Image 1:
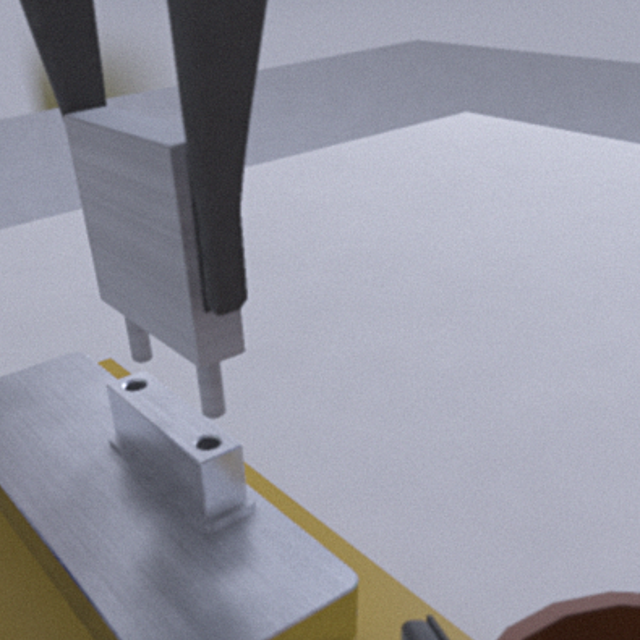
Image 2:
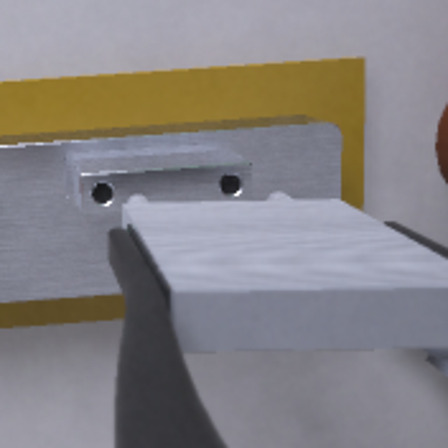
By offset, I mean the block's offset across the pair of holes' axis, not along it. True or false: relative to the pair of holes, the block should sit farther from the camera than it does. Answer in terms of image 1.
True
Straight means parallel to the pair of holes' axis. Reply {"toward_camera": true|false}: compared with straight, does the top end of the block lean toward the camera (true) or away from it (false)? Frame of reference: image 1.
{"toward_camera": false}
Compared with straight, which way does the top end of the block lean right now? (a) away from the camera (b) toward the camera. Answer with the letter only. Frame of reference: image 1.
a
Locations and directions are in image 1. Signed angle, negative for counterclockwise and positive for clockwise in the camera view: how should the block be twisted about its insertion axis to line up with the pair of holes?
-2°
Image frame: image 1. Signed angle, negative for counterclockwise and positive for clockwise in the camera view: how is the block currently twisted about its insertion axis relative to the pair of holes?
2°
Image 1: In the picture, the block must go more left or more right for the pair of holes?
More left
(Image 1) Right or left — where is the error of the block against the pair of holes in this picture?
Right
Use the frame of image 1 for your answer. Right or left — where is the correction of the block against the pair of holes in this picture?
Left
